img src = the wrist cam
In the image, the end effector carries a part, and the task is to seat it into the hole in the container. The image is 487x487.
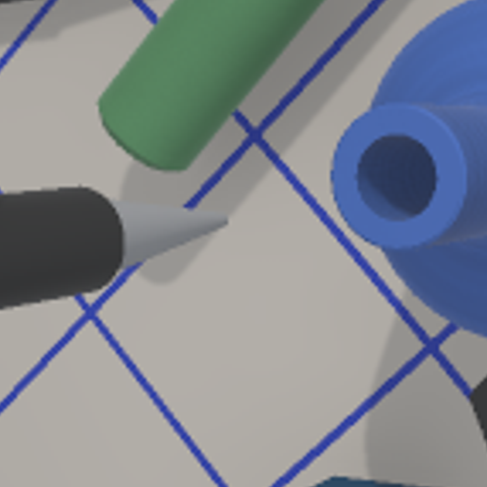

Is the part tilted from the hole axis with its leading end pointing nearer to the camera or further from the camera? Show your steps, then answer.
Leading end at [221, 220]
30 mm back along its center line: [55, 243]
If it were straight, that would be at [69, 238]
The difference has a component of 14.1 px further from the camera
At about 8.85 px/mm, that's 14.1 / 8.85 = 1.6 mm
Its tail end leans asin(1.6 / 30) = 3° that way, so its leading end points nearer to the camera
So: Nearer

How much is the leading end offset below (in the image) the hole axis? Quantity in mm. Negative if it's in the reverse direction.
+2.6

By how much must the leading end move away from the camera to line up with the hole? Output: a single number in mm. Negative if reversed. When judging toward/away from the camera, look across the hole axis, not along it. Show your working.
Leading end at [221, 220], hole at [396, 177]
Gap along the axis ≈ 1.9 mm
Pushed straight in, it lands at [229, 219]
Its miss has a component of 169.9 px further from the camera
Scale that way ≈ 8.4 px/mm
Offset = 169.9 / 8.4 = 20.2 mm
So: -20.2

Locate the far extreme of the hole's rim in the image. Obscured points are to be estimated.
[356, 181]

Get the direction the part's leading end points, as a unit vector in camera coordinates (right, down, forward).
[0.65, -0.10, 0.75]

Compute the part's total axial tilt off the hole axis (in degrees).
3 degrees
